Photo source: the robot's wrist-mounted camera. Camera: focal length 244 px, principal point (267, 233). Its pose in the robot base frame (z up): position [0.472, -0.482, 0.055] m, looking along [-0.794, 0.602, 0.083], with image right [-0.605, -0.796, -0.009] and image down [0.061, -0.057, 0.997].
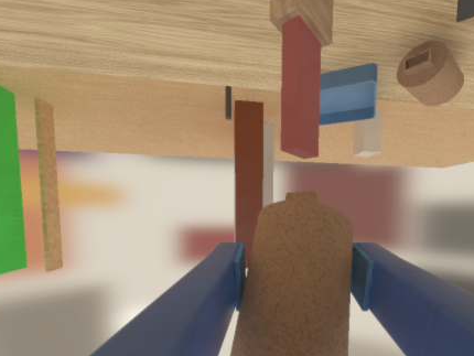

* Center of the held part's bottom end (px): (307, 206)
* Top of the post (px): (300, 153)
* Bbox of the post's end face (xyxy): [280, 147, 318, 159]
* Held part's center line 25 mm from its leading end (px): (301, 257)
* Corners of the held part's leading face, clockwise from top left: (285, 192), (316, 190), (326, 218), (300, 218)
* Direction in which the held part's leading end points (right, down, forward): [0.17, -0.91, 0.37]
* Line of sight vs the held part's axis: 60°
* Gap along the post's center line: 22 mm
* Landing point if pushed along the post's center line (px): (308, 157)
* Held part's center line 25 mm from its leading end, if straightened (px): (306, 259)
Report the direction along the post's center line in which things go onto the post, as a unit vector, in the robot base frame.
[0.00, 0.00, -1.00]
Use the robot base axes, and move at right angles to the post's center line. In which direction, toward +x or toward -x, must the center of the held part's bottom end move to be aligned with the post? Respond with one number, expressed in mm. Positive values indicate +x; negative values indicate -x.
8
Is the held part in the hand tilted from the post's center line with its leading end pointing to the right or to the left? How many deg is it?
5° right
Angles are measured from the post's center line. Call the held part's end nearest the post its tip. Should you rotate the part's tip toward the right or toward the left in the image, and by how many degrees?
Toward the left, 5°
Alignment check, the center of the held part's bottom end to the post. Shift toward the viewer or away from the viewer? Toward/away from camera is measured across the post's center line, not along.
Toward
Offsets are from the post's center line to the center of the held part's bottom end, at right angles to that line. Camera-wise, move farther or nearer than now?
Nearer
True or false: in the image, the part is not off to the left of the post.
True
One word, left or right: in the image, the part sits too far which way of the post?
right
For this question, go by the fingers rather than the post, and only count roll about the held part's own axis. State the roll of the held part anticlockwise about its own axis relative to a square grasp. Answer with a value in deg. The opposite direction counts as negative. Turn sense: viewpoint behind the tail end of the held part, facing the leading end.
22
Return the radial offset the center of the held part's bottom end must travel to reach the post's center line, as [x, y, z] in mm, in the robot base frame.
[8.2, -0.5, 0.0]
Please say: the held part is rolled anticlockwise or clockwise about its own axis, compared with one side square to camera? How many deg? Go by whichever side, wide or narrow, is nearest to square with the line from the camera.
17° anticlockwise
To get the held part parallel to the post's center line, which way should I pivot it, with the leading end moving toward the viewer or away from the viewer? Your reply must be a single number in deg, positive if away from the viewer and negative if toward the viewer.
-28
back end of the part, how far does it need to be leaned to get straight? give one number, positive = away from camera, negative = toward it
+28°
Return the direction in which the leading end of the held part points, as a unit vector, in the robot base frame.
[-0.45, 0.14, -0.88]
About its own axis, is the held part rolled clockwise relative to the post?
Yes
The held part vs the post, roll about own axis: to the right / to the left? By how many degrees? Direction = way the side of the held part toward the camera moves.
13° right
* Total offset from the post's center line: 8 mm
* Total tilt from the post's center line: 28°
